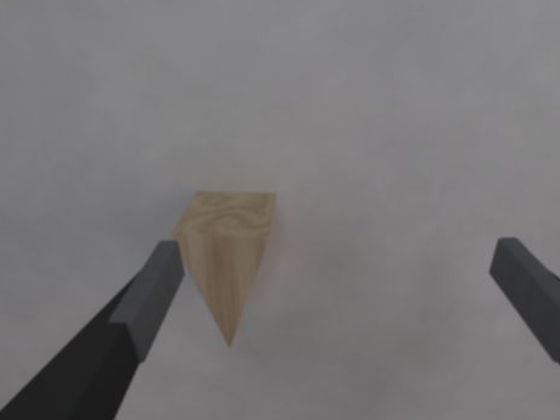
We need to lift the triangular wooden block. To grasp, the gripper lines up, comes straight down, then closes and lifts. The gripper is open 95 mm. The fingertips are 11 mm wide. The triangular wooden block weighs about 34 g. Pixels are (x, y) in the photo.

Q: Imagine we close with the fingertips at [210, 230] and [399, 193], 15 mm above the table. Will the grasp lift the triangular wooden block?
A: No.
